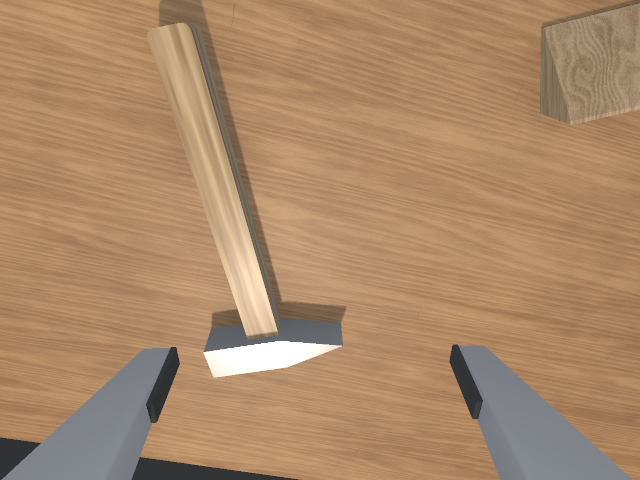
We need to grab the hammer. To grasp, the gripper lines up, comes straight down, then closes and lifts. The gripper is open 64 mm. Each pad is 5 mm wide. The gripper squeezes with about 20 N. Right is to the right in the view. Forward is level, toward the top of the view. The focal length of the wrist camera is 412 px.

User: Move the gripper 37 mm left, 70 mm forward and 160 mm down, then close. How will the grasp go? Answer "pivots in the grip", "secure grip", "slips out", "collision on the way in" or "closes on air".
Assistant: collision on the way in
